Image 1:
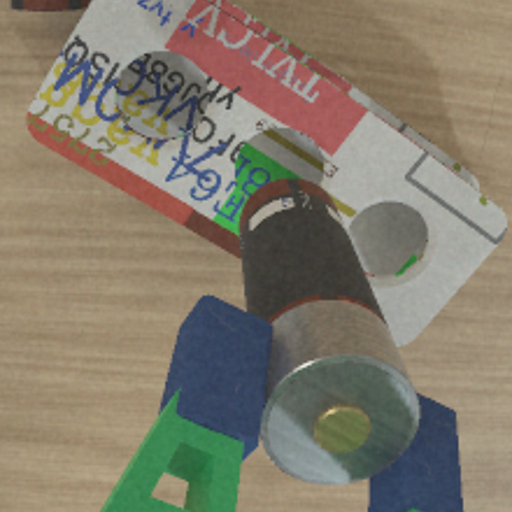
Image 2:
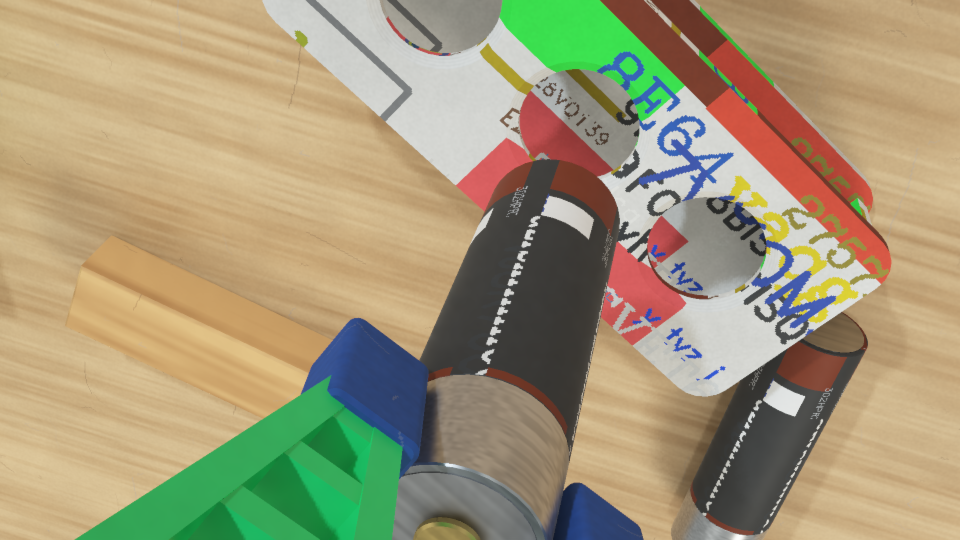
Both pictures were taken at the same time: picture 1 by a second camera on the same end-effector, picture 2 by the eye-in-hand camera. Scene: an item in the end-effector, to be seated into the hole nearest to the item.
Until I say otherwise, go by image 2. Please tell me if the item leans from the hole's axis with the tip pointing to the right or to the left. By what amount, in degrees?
1 degree right
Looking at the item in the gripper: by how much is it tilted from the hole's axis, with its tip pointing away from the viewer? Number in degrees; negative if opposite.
-2
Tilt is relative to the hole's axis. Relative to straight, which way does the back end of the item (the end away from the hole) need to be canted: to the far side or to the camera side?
Camera side
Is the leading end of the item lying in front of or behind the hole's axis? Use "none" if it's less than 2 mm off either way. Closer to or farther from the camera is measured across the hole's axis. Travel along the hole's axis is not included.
none
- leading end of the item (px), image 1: (289, 224)
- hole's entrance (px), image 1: (280, 172)
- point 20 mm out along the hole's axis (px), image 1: (284, 201)
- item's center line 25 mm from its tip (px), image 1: (302, 275)
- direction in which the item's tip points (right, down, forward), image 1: [-0.17, -0.52, 0.83]
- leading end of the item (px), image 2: (553, 217)
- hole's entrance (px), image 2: (577, 130)
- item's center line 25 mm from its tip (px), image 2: (525, 304)
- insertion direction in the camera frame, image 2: [0.18, -0.50, 0.85]
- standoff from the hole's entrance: 34.3 mm
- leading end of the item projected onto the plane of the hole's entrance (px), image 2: (576, 133)
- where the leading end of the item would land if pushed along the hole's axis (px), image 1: (280, 170)
